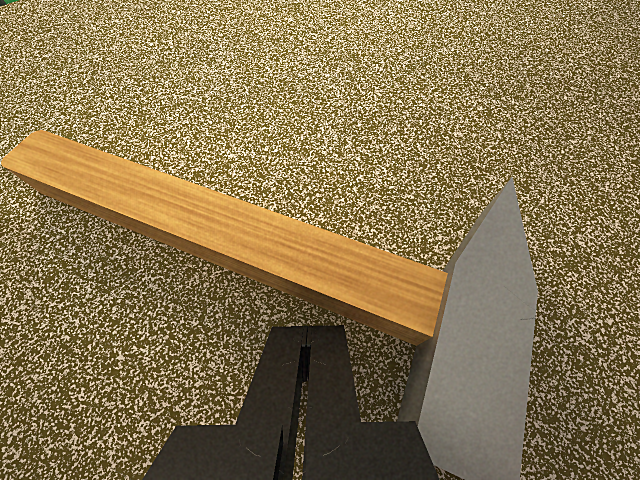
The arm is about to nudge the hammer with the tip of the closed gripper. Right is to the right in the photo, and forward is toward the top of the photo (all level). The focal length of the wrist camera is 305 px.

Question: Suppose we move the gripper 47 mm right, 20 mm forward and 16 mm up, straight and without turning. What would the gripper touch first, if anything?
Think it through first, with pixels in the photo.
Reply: Path of the gripper's tip: (308, 341) to (423, 282)
Height above the table: 6 mm to 22 mm
After 9 mm, a finger hits the hammer at (362, 315).
Answer: The hammer
